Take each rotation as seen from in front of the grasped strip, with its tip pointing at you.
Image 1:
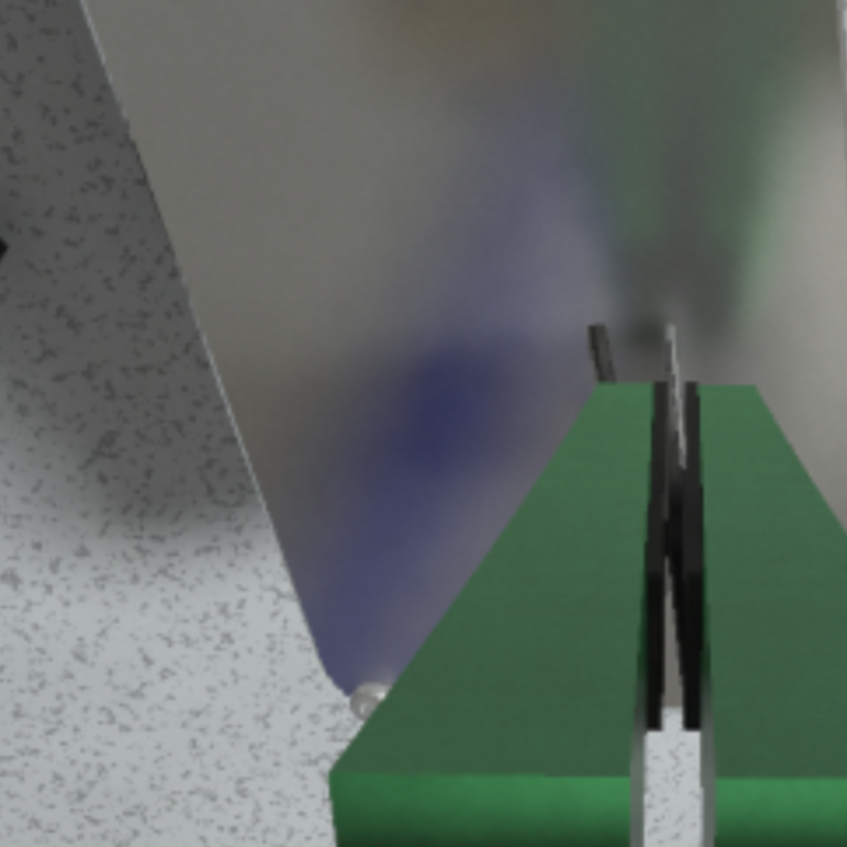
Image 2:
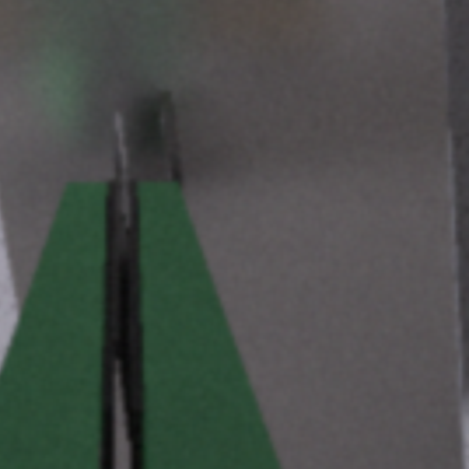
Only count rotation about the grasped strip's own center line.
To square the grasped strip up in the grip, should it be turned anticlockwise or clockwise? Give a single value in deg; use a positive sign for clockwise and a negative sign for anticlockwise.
-5
